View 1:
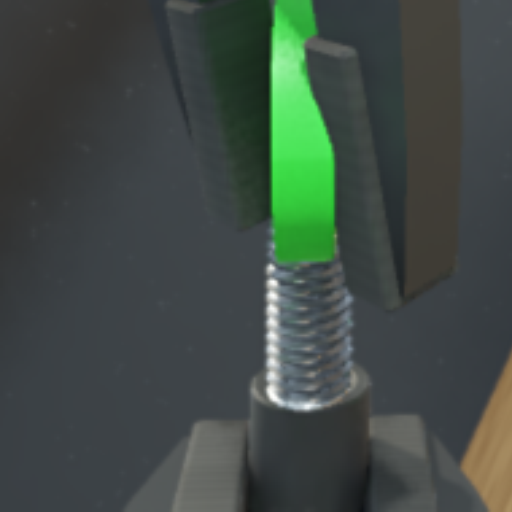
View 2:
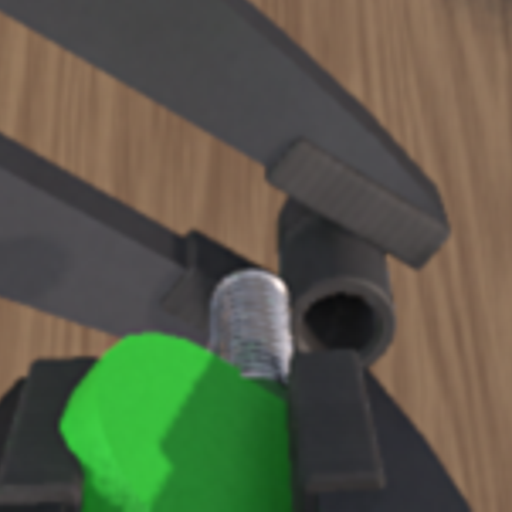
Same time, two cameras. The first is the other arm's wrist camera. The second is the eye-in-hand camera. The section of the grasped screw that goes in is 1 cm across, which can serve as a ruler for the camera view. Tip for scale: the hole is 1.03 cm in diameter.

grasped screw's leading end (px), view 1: (309, 390)
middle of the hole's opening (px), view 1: (311, 380)
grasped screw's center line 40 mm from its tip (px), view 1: (308, 57)
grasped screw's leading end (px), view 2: (249, 303)
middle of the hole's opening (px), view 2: (339, 329)
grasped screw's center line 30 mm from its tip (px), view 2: (252, 470)
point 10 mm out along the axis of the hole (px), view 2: (344, 381)
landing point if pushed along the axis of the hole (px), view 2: (249, 273)
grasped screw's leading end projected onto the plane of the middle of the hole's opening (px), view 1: (307, 441)
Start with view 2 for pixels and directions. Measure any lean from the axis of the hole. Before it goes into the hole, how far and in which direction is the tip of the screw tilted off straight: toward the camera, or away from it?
3° away from the camera
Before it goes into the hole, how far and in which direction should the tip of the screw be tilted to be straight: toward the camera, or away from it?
3° toward the camera
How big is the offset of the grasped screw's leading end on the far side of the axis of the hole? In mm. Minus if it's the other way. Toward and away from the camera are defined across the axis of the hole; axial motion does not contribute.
-9.9
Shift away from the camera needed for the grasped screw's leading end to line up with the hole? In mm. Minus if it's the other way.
9.9
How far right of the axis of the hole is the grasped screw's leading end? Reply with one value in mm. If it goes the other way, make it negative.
-11.3
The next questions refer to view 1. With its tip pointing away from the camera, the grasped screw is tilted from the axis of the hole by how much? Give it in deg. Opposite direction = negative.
2
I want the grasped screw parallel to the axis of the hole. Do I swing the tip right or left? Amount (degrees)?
left, 3 degrees
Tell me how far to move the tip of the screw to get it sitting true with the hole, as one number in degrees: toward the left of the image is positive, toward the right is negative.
3°
